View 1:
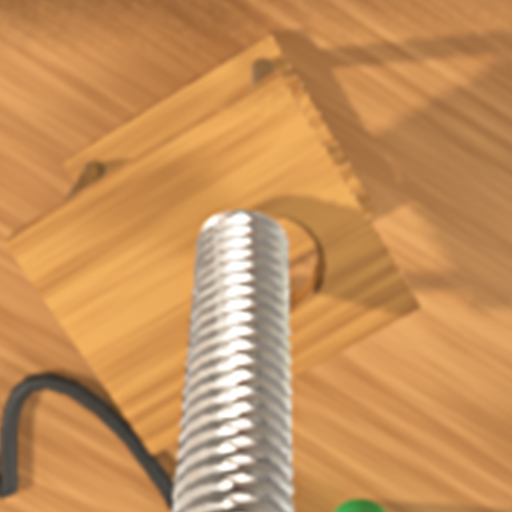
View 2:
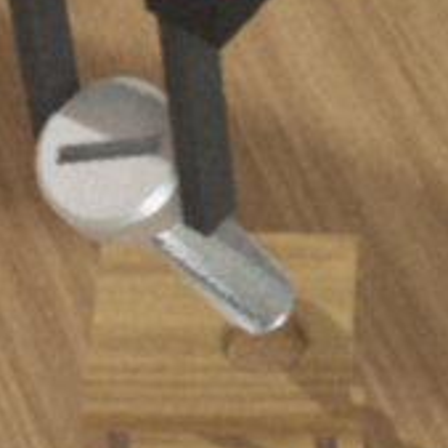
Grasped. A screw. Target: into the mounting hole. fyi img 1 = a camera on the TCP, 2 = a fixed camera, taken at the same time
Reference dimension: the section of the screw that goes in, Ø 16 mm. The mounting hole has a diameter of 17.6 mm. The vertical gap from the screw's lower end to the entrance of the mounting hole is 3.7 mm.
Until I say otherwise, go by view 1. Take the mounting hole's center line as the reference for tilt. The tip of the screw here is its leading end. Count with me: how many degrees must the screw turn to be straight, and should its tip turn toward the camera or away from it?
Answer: 22 degrees, away from the camera.
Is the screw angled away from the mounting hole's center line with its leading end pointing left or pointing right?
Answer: right
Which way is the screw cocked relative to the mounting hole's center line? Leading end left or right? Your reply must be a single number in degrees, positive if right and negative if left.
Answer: +2
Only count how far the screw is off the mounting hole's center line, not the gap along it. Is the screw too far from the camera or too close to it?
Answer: Too close to the camera, by 5.9 mm.
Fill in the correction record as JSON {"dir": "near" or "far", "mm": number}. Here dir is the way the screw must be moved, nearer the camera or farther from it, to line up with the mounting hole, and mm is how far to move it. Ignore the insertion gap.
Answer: {"dir": "far", "mm": 5.9}
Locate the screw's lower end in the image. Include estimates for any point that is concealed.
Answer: (242, 242)
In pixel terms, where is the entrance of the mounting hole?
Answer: (270, 266)
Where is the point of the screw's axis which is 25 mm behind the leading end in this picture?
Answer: (238, 349)
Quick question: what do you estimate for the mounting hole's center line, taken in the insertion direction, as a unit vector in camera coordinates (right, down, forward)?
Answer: [0.04, -0.25, 0.97]
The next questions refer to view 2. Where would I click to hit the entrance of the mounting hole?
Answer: (264, 337)
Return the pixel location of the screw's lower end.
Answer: (260, 299)
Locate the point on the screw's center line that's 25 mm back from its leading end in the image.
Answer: (225, 265)
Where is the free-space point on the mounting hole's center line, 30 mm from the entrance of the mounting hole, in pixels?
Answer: (256, 255)
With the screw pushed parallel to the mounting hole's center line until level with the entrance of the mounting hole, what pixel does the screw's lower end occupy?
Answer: (261, 309)
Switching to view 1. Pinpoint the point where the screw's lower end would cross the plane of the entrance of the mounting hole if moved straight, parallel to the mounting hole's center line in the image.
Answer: (242, 235)
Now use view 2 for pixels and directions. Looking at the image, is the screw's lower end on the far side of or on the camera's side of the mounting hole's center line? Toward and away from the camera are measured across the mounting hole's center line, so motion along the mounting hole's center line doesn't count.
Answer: far side
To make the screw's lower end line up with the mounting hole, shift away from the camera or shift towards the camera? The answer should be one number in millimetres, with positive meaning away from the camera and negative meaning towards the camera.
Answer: -7.5
